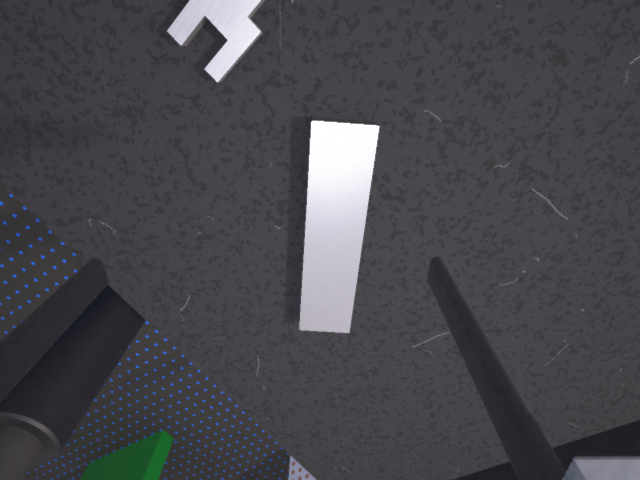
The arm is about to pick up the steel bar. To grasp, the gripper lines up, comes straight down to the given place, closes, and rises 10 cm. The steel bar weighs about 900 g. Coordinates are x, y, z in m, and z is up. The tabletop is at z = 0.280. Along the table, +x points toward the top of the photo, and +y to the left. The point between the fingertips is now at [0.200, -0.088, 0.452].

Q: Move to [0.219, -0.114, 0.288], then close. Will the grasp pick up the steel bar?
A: No

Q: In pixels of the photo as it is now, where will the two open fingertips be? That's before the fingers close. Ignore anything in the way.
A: [267, 112] and [405, 111]

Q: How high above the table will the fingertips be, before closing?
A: 0.008 m

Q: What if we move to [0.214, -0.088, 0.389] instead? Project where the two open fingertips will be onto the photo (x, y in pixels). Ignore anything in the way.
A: [176, 162] and [393, 161]
